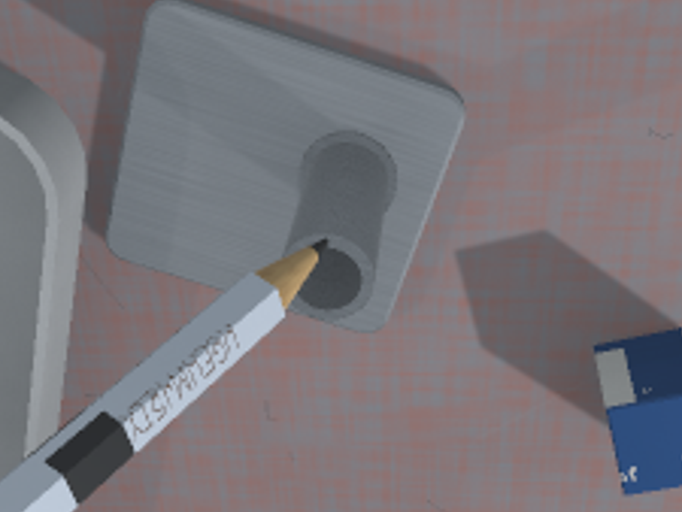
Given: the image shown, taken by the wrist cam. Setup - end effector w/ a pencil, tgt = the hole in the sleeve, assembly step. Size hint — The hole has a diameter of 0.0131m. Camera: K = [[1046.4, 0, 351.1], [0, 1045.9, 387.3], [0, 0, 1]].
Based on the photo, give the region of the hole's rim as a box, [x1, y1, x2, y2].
[291, 247, 361, 309]
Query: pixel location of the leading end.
(326, 240)
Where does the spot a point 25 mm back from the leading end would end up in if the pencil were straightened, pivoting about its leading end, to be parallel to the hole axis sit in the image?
(308, 317)
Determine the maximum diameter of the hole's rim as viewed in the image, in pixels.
71
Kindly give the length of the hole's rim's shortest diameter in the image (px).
62
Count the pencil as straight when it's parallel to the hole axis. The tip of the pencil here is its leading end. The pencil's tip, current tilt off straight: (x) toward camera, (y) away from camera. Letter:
x
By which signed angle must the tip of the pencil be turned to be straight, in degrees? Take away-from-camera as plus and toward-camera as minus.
+13°
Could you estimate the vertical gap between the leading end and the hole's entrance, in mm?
12
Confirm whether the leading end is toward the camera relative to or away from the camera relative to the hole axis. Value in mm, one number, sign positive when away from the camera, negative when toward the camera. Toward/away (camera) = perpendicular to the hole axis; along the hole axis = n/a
-14
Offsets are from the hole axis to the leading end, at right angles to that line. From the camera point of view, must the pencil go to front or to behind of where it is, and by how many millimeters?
To behind, 14 mm
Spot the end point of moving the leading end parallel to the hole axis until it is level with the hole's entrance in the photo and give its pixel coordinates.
(333, 209)
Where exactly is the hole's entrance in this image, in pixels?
(326, 279)
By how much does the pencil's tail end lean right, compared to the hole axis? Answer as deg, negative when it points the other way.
-26
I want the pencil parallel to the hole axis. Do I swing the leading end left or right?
left
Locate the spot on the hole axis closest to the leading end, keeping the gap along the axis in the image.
(319, 313)
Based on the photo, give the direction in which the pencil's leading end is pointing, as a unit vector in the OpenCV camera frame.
[0.54, -0.57, 0.62]
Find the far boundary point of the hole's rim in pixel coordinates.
(319, 309)
